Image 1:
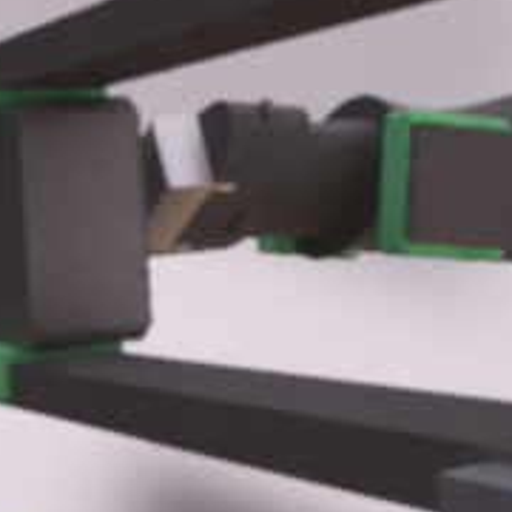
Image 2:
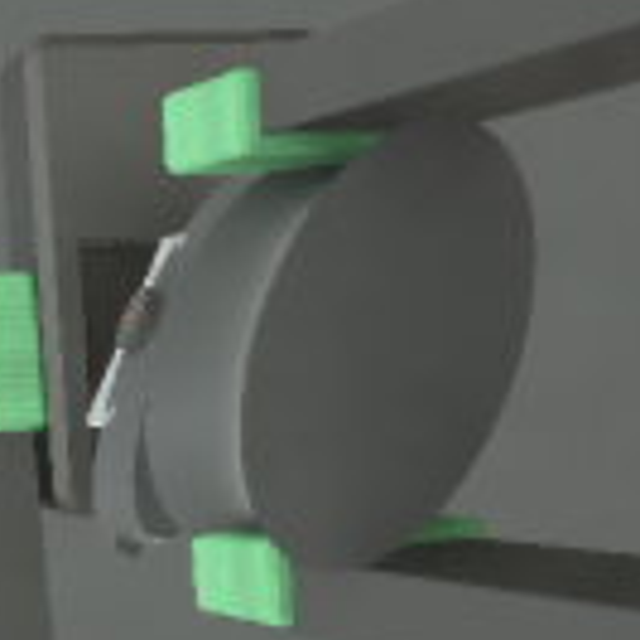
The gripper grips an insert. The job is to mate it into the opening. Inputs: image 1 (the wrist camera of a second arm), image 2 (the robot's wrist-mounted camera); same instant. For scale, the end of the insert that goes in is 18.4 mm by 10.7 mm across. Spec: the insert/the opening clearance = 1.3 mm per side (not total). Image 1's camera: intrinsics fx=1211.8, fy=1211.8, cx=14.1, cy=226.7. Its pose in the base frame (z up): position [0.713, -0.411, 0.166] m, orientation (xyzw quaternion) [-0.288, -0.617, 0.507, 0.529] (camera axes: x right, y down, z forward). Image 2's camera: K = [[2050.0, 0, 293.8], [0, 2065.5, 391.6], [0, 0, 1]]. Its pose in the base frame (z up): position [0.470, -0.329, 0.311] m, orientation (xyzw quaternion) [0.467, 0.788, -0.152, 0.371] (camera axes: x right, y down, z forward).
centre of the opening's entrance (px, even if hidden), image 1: [106, 188]
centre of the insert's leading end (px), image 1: [139, 186]
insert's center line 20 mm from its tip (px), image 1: [273, 182]
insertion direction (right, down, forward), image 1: [-0.96, 0.06, -0.27]
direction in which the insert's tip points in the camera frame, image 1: [-0.96, 0.03, -0.27]
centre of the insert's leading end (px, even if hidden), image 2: [173, 353]
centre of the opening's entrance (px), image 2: [162, 353]
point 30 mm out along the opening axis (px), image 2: [252, 347]
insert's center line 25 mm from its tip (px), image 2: [258, 348]
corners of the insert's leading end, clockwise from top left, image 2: [161, 244], [256, 289], [186, 461], [88, 418]
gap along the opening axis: 5 mm
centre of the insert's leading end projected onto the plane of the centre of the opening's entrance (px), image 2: [161, 353]
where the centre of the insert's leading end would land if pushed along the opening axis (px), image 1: [106, 188]

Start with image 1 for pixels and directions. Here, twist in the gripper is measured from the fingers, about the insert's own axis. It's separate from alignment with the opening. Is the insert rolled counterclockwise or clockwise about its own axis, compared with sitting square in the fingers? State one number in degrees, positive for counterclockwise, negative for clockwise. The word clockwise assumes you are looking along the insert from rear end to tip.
-27.6

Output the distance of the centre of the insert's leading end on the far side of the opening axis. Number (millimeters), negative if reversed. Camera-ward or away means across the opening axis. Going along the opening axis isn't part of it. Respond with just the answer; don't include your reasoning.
0

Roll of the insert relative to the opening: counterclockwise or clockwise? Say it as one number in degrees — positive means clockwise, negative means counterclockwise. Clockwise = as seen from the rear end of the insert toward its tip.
27.6

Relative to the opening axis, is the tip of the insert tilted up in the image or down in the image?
up

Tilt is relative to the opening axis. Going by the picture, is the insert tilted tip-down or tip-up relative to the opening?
tip-up

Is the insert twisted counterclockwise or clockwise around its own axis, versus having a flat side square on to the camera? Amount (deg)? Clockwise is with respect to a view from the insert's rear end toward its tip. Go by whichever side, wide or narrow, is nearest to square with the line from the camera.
29.8 degrees clockwise
